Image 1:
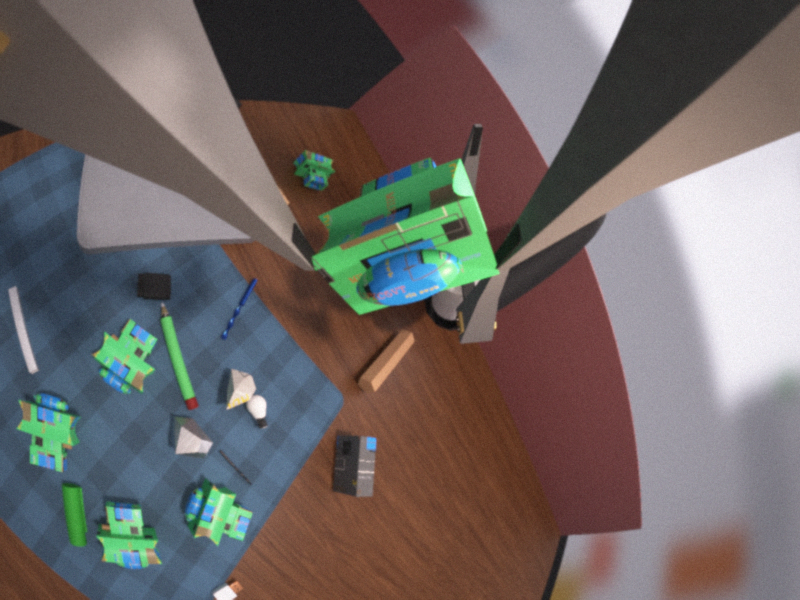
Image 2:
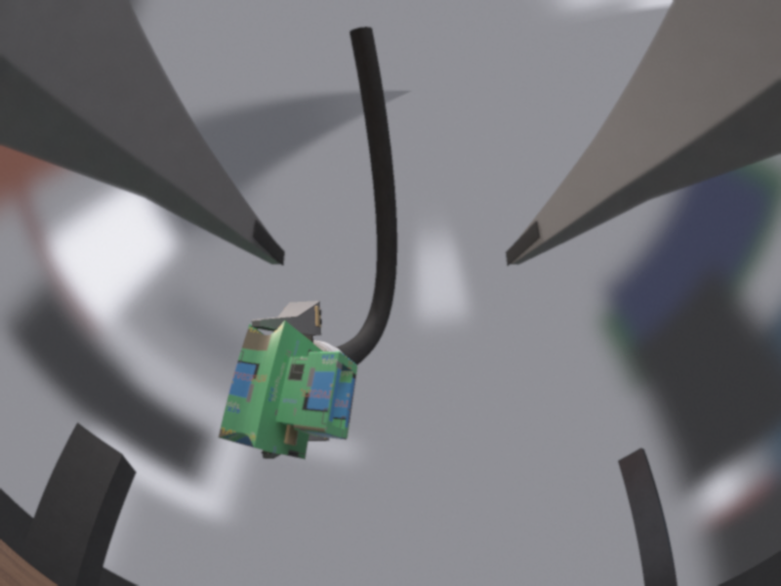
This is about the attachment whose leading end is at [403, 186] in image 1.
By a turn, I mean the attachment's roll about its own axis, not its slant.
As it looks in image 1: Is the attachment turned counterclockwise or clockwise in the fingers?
Counterclockwise

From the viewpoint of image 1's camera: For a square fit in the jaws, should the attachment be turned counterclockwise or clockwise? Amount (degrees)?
Clockwise, 25°

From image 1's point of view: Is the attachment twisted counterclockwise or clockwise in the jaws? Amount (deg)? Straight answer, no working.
Counterclockwise, 25°
